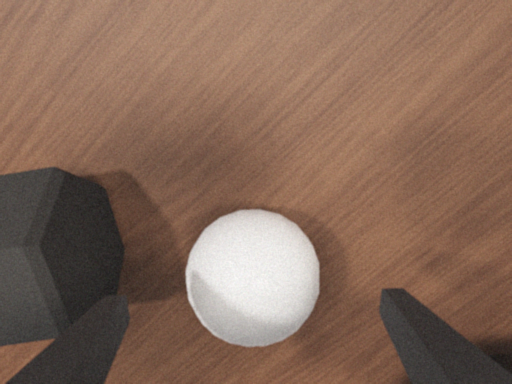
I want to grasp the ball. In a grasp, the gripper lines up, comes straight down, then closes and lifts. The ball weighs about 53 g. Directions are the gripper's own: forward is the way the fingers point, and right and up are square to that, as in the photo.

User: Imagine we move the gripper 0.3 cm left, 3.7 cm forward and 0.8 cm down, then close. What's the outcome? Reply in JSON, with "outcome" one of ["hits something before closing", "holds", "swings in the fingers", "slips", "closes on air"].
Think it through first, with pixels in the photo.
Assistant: Open fingertips: [154, 263] and [338, 259]
Their height above the table: 3.4 cm
Way in: clear.
The fingers overlap it by 2.1 cm from their tips.
Width at the pads: 5.1 cm
Once gripped, the pads press on it about 20° from head-on.
Weight: about 53 g
Center of mass: [253, 274], 1.0 cm horizontally from the middle of where it's gripped
The pads can hold that.
Answer: {"outcome": "holds"}

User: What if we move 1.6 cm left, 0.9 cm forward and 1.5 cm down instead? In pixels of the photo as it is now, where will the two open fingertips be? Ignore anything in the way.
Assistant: [96, 328] and [318, 322]

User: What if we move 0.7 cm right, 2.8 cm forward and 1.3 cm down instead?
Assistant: [176, 288] and [369, 283]

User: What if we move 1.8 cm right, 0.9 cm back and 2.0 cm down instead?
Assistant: [190, 382] and [445, 374]

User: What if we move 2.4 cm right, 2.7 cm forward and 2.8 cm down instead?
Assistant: [223, 320] and [410, 315]

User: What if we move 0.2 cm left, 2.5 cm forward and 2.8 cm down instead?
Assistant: [153, 325] and [344, 319]

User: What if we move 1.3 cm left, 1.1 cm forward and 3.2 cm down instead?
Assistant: [115, 365] and [324, 358]
